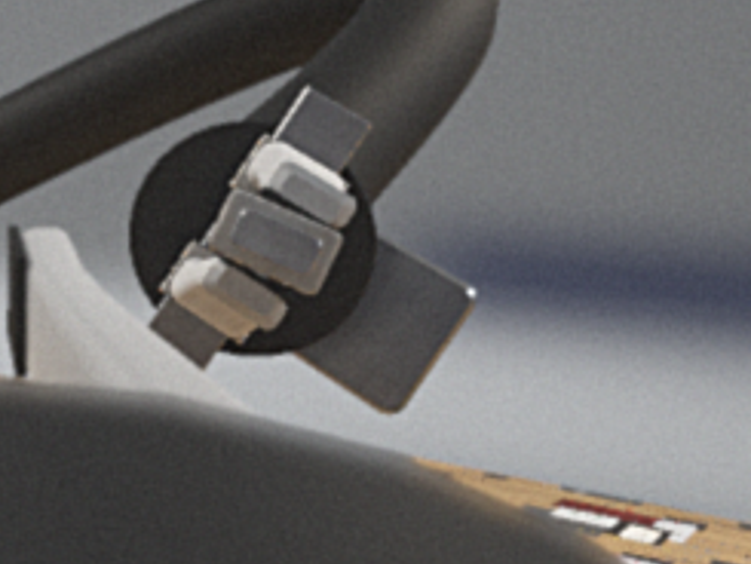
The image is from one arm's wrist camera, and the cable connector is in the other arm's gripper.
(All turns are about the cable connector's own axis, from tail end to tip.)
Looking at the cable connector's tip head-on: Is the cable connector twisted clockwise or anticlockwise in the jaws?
anticlockwise
